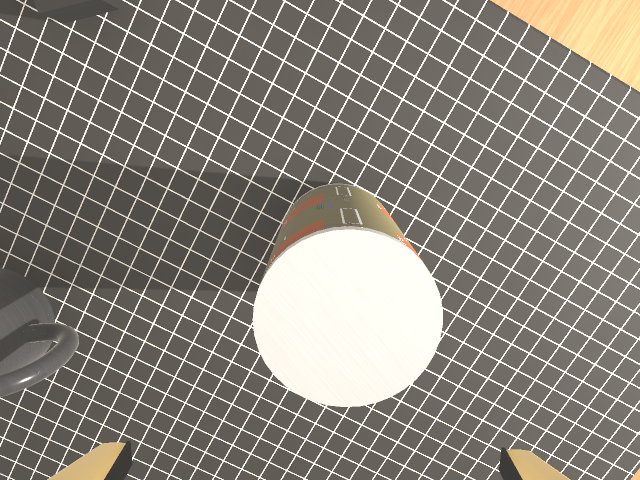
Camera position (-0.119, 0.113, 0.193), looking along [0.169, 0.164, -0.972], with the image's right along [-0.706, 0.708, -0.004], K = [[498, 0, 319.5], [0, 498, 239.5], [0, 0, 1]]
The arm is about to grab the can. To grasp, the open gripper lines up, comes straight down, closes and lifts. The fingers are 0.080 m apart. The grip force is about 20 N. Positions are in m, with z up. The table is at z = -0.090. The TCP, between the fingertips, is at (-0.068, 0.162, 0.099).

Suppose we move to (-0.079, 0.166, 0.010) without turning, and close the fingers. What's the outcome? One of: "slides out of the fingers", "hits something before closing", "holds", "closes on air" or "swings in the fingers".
holds

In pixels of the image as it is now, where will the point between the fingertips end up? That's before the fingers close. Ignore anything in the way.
(343, 294)

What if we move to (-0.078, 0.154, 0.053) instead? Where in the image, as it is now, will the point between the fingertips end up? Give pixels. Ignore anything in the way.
(320, 317)

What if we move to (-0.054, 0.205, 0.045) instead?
(377, 453)

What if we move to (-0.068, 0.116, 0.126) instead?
(90, 381)
